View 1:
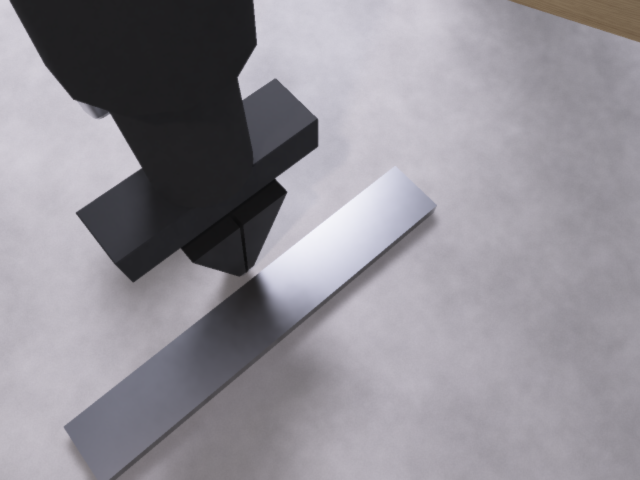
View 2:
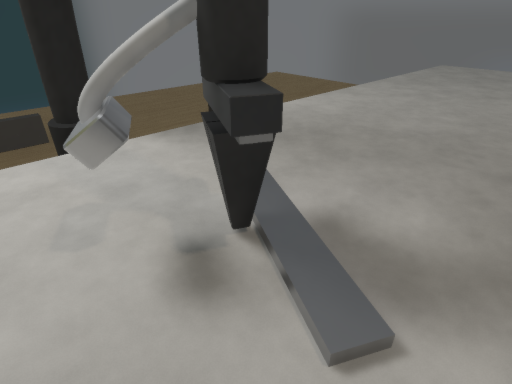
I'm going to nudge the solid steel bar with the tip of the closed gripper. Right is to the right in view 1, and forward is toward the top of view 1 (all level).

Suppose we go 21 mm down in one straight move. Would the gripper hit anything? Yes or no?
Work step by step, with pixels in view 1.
Path of the gripper's tip: [239, 263] to [243, 273]
Height above the table: 6 mm to -15 mm
After 7 mm, a finger hits the table at [233, 258].
Answer: Yes
